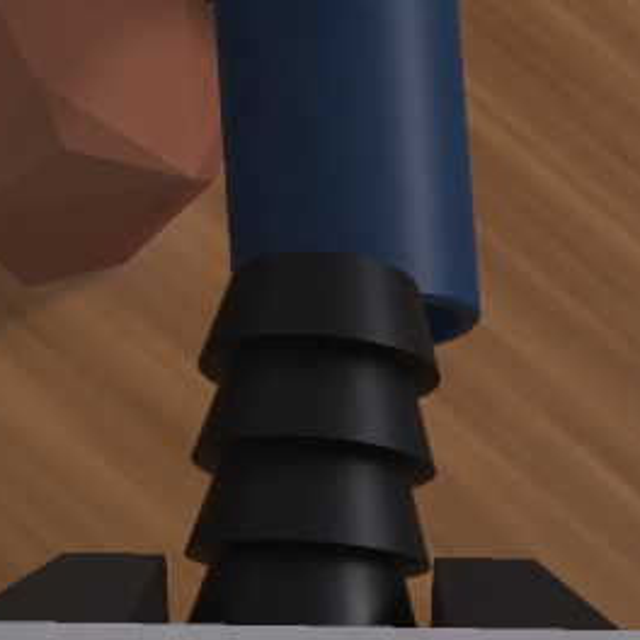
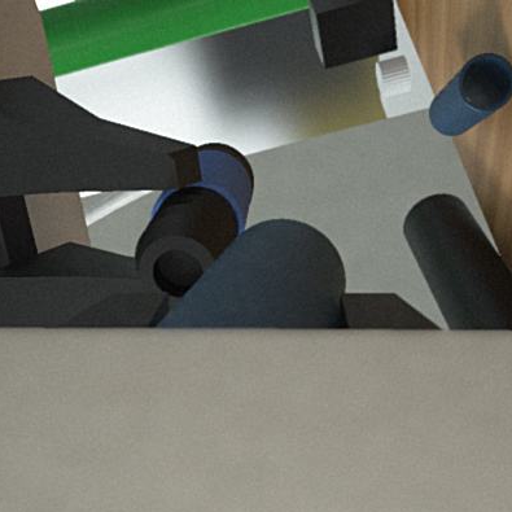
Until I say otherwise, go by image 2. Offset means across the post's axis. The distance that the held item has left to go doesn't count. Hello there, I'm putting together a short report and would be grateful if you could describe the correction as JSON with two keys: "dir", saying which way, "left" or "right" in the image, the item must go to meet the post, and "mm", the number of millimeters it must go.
{"dir": "left", "mm": 14.9}

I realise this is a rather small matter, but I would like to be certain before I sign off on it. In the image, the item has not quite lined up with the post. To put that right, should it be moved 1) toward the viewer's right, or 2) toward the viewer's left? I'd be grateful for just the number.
2

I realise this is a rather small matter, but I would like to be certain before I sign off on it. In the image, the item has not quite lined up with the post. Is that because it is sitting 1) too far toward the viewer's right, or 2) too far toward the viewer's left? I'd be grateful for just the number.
1

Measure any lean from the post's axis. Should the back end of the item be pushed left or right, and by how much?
Right, 7°

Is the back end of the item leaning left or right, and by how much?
Left, 7°

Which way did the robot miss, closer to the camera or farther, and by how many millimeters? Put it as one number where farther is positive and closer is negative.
-3.3 mm

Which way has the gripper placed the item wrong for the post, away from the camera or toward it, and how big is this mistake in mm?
Toward the camera, 3.3 mm.

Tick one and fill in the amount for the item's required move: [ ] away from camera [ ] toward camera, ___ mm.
Away from camera, 3.3 mm

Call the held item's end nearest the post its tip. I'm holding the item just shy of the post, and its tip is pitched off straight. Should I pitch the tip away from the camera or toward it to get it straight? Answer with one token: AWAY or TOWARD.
TOWARD
